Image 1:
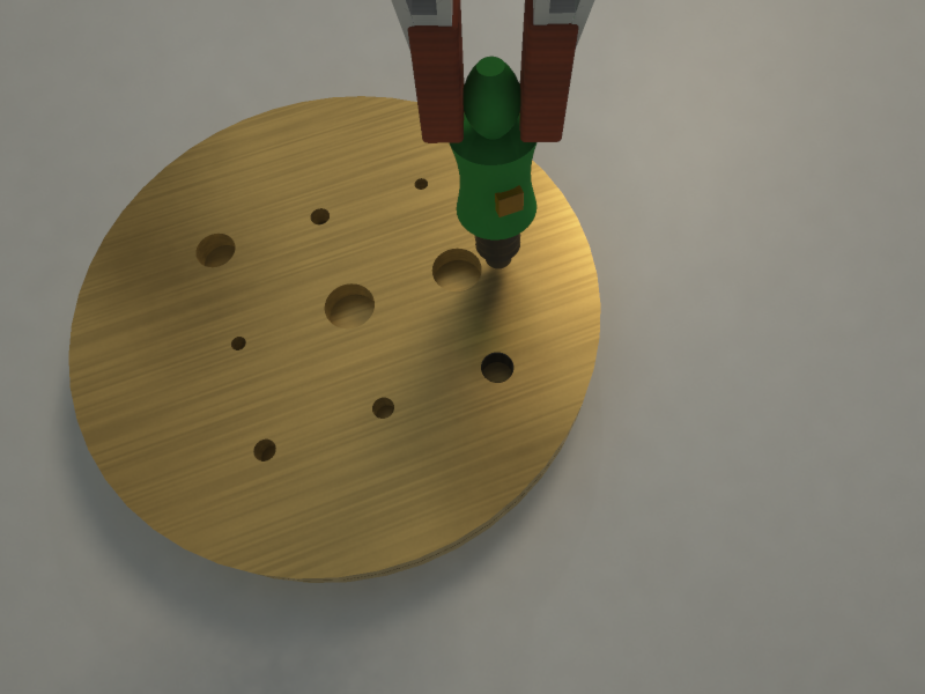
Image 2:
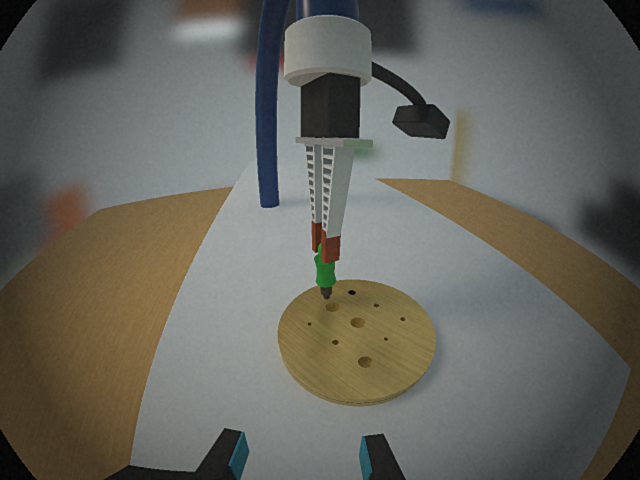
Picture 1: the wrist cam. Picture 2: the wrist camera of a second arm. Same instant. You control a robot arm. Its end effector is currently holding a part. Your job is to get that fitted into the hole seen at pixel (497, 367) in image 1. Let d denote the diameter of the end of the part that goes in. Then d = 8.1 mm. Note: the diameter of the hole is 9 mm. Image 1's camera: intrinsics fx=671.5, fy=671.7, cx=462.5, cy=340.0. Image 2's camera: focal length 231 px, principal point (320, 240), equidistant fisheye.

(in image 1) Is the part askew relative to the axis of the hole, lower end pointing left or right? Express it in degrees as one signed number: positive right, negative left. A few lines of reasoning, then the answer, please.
Lower end at (498, 259)
50 mm back along its center line: (493, 138)
If it were straight, that would be at (500, 149)
The difference has a component of 7.0 px left
At about 4.26 px/mm, that's 7.0 / 4.26 = 1.6 mm
Its top leans asin(1.6 / 50) = 2° that way, so its lower end points right
Answer: 2
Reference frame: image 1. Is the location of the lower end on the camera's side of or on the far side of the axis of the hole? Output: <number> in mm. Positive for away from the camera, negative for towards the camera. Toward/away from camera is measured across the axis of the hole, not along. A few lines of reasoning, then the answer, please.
Image 1: lower end at (498, 259), hole at (497, 367)
Image 2: lower end at (326, 297), hole at (352, 292)
Let g be the gap along the axis, d the offset away from image 1's camera, and s the offset to the right in image 1
s ≈ -0.2 mm
In image 1 it looks 32.7 mm out along the axis: 0.37 g + 0.93 d = 32.7
In image 2 it looks -8.2 mm out along the axis: 0.77 g - 0.35 d + 0.53 s = -8.2
Solving: g = 4.6 mm, d = 33.3 mm
Answer: 33.3
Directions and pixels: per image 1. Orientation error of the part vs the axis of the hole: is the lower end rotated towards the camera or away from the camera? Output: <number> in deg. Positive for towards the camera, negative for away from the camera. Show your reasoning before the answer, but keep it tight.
If it were straight, the part would be seen about 31° from end-on
It's seen about 34° from end-on
Its top leans 34 - 31 = 3° away from the camera, so its lower end points towards the camera
Answer: 3
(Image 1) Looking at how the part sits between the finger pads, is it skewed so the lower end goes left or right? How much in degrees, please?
right, 2°
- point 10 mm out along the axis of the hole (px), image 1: (497, 354)
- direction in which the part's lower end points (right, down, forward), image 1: [0.07, 0.46, 0.88]
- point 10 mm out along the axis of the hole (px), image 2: (352, 285)
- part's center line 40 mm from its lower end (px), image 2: (325, 268)
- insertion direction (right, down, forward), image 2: [0.00, 0.89, 0.45]
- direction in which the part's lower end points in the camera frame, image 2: [0.05, 0.87, 0.50]
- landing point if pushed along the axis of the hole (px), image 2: (326, 300)
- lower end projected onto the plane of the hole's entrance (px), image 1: (498, 267)
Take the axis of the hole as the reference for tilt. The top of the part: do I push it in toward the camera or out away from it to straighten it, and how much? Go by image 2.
Out away from the camera, 4 degrees
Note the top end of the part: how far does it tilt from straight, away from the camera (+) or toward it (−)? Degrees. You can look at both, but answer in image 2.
-4°
